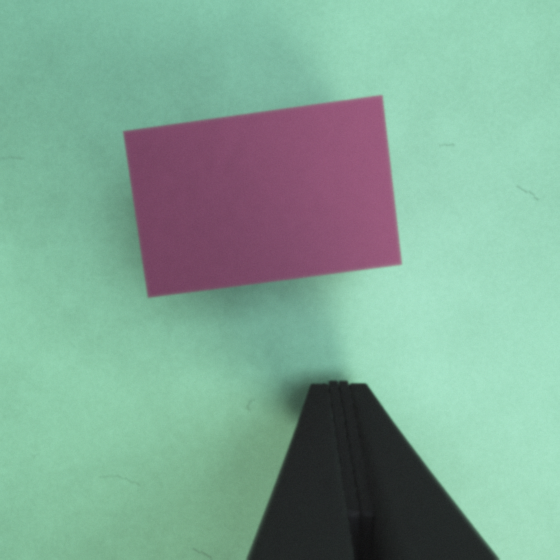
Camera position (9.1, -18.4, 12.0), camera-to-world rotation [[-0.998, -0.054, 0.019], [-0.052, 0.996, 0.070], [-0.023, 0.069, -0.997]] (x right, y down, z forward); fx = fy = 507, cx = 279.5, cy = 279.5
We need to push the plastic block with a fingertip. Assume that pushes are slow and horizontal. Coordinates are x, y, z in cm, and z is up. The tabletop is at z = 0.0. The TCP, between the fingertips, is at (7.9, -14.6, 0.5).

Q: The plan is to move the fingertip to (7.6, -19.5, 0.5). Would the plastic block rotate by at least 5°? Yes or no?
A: Yes

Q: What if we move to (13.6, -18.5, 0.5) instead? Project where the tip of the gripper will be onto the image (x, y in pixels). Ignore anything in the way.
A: (93, 231)

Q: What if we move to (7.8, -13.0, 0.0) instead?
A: (334, 470)
